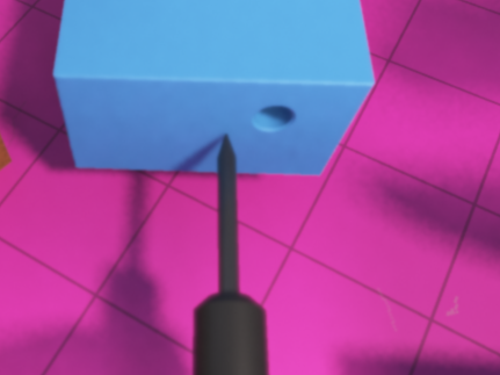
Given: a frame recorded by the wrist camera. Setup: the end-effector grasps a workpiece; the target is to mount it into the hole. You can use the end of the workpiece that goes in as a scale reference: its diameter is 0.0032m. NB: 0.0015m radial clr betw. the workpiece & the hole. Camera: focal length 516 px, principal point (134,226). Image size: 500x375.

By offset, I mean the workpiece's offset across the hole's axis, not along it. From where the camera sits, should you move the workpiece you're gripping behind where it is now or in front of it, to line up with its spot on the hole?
In front
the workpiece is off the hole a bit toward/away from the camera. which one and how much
away, 3 mm
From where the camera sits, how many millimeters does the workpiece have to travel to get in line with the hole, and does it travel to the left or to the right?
8 mm, to the right
